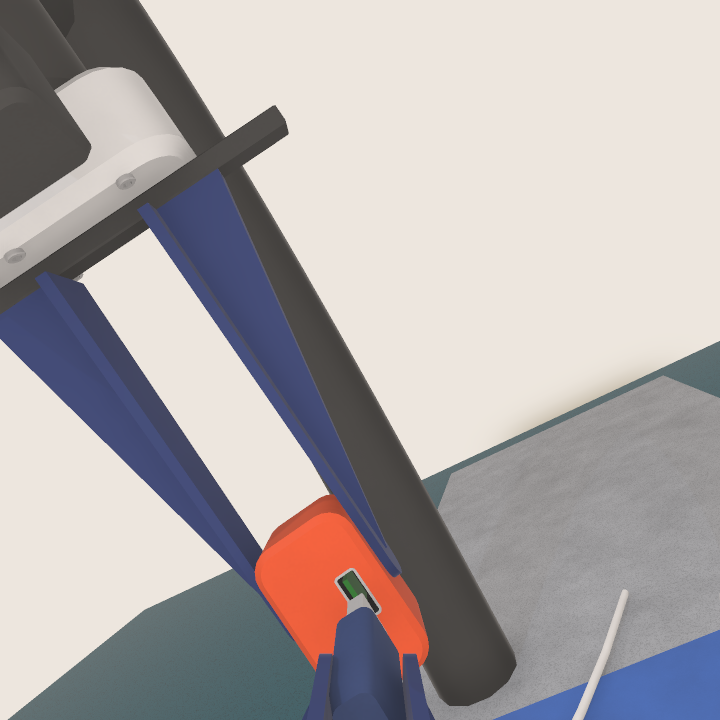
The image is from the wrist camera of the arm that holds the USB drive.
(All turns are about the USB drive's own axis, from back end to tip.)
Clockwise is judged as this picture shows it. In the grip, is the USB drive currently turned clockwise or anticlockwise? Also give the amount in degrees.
32° anticlockwise
